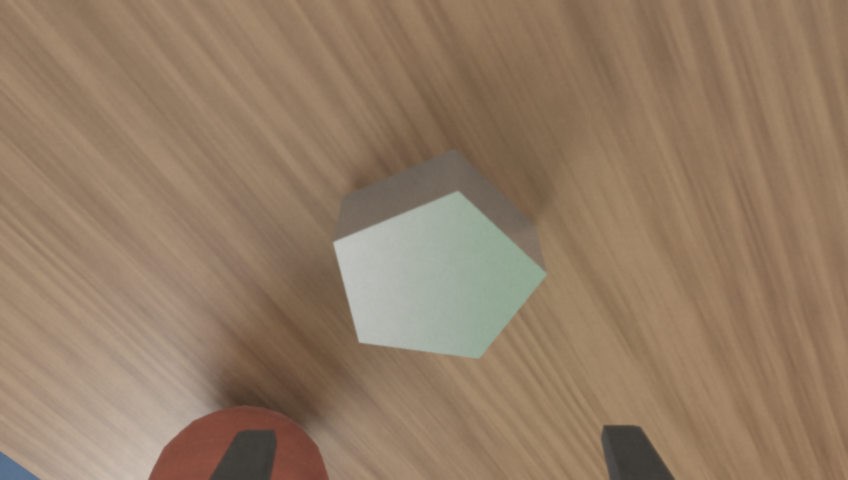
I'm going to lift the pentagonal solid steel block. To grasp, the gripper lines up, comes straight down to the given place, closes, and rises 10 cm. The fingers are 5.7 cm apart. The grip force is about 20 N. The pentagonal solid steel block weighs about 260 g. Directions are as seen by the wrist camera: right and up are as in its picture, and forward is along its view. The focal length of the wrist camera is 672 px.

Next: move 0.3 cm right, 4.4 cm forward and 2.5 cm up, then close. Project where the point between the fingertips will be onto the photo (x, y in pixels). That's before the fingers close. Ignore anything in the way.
(448, 275)

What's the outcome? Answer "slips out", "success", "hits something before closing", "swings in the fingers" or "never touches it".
success
